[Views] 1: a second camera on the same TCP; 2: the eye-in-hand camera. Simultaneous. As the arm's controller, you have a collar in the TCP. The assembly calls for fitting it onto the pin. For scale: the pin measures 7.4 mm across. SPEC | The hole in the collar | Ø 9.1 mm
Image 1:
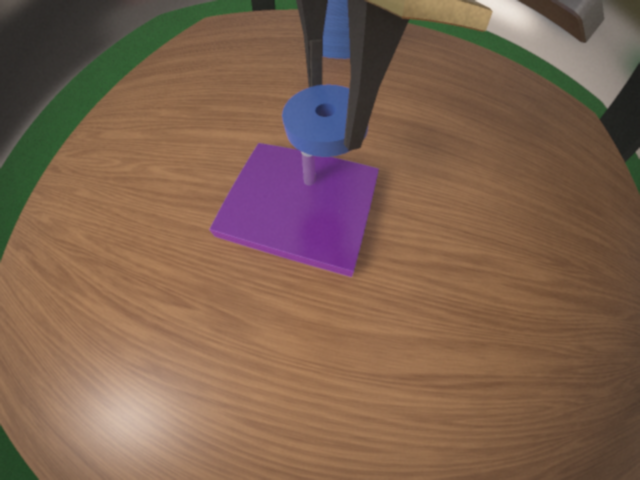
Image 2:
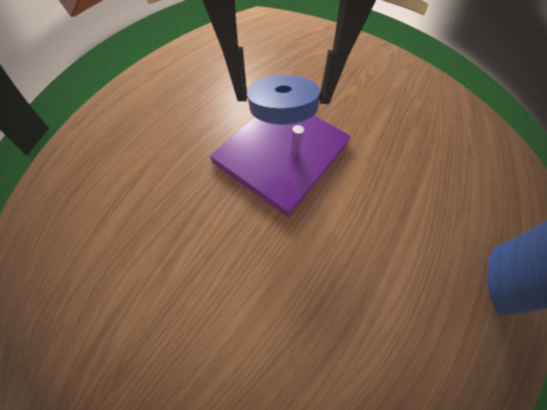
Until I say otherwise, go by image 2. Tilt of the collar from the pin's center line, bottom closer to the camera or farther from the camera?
Closer

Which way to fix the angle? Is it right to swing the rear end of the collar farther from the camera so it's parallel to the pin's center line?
No

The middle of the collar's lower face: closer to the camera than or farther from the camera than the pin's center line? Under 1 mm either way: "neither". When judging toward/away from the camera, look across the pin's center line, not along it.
Closer

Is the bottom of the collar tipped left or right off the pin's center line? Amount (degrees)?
Right, 5°
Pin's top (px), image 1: (308, 151)
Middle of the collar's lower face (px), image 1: (326, 125)
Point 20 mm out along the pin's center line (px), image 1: (307, 124)
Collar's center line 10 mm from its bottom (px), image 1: (325, 110)
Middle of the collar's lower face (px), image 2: (284, 104)
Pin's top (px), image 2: (298, 129)
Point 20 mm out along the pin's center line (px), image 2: (301, 106)
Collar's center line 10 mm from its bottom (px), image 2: (283, 89)
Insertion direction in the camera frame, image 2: [0.00, 0.41, 0.91]
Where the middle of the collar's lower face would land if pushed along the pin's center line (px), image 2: (282, 135)
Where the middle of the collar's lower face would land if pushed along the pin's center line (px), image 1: (325, 161)

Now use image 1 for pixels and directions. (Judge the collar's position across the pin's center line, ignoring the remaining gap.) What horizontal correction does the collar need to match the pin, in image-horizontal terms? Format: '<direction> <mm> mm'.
left 9.6 mm

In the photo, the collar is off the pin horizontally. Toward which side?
The right side
